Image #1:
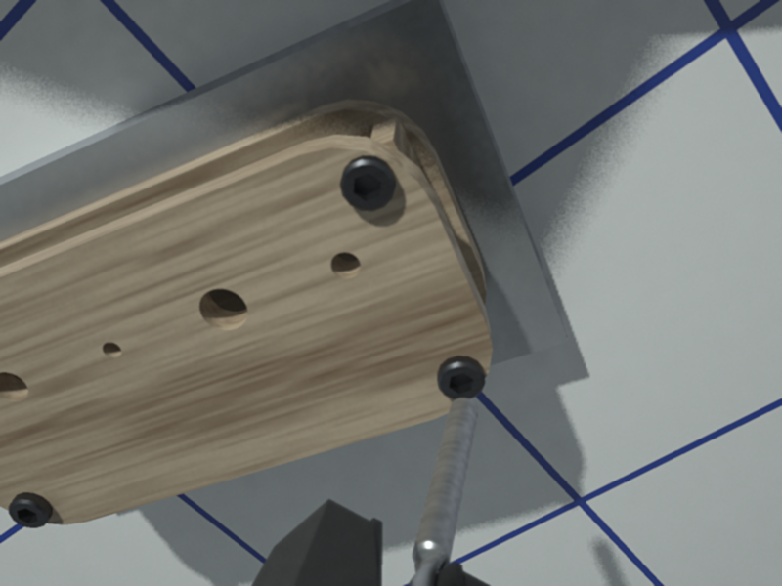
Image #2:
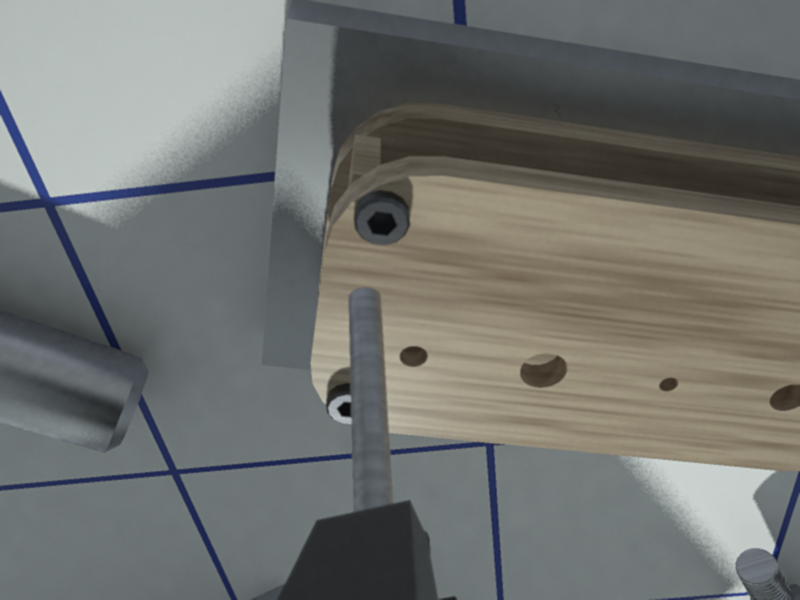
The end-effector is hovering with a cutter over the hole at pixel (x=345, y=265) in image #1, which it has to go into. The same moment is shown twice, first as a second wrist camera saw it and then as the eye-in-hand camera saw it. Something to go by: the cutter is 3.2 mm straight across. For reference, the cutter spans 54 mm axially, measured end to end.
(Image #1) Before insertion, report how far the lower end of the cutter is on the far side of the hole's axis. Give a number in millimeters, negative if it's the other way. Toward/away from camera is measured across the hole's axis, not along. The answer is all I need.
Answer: 11
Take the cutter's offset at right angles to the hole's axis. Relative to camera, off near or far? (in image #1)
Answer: Far
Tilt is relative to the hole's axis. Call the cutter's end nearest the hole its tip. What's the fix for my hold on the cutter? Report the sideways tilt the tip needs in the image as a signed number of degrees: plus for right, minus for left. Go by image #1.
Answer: -9°
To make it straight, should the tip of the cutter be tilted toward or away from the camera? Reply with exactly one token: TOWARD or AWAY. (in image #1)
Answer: TOWARD
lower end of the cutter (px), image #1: (464, 408)
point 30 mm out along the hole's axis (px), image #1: (305, 442)
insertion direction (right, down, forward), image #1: [0.06, -0.51, 0.86]
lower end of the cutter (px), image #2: (364, 295)
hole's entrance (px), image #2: (413, 356)
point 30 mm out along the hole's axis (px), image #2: (423, 579)
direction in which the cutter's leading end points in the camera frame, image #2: [-0.06, -0.77, 0.64]
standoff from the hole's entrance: 10 mm
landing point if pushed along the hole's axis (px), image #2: (366, 235)
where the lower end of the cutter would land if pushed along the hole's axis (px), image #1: (462, 354)
